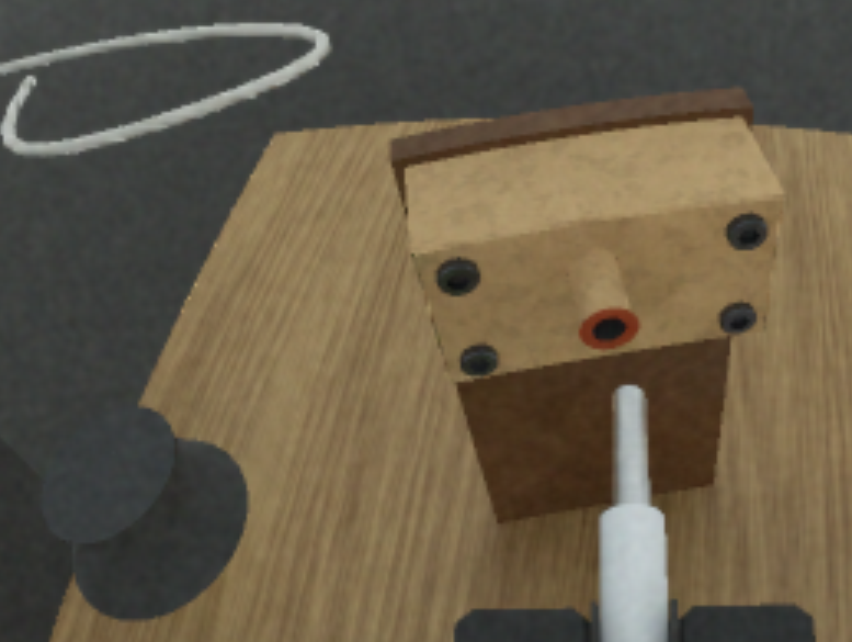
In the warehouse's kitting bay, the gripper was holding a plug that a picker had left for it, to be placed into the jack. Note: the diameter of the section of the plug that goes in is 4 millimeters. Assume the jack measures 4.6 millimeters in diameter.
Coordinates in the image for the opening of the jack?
(609, 329)

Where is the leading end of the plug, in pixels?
(628, 392)

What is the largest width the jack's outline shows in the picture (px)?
34 px

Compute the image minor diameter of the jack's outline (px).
22 px

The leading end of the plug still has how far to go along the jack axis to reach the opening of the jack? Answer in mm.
13.2 mm

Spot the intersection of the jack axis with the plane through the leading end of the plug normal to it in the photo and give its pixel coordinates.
(629, 405)

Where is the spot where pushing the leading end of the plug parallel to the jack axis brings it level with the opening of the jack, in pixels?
(608, 315)

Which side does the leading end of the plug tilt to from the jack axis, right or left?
right

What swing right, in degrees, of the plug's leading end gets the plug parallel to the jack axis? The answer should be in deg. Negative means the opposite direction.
-10

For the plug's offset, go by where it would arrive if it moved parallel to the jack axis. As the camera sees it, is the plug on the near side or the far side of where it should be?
the near side

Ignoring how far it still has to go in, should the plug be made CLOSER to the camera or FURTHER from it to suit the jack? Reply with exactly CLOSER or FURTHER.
FURTHER
